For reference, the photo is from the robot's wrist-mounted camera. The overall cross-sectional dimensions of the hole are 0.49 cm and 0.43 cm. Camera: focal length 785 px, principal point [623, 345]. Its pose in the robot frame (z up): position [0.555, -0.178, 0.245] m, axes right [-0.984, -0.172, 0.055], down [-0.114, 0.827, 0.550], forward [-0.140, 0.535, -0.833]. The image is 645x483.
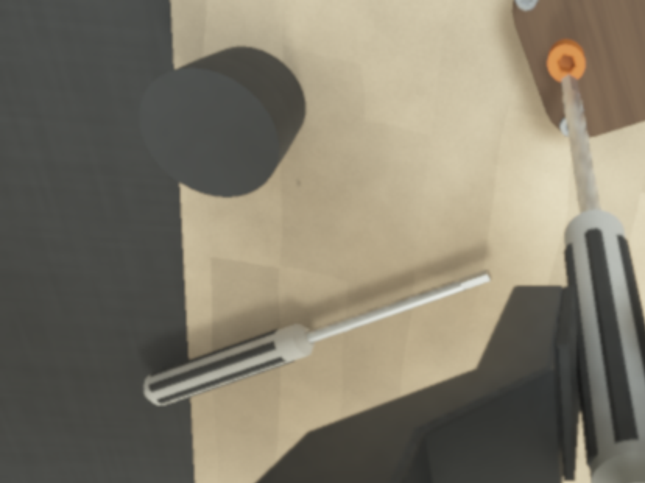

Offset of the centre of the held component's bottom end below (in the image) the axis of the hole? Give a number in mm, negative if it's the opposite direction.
+3
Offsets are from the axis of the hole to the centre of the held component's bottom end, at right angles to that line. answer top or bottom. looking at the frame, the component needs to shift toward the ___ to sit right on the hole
top
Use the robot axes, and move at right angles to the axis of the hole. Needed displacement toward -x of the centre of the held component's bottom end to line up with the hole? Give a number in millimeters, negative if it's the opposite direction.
-1
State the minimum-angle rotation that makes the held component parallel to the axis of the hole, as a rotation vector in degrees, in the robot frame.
[8, 5, 0]
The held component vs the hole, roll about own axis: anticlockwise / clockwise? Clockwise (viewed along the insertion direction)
clockwise
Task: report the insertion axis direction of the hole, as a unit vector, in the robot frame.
[0.00, 0.00, -1.00]
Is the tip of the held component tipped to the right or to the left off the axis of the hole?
left
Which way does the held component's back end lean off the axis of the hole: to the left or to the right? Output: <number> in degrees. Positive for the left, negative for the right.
-4
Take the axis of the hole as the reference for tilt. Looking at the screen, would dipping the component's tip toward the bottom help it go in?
Yes
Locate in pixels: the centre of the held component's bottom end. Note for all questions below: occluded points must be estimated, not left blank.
[569, 82]
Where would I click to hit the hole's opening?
[566, 64]
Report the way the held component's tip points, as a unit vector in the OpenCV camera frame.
[-0.12, -0.66, 0.74]
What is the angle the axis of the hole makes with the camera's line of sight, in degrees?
14°
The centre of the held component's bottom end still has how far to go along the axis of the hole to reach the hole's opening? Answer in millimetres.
Hard to tell when looking along the axis: probably 2 to 25 mm. A look from the side would settle it.
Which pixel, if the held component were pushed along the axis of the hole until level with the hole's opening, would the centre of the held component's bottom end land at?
[569, 74]
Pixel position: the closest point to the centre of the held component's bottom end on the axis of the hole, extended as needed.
[566, 71]
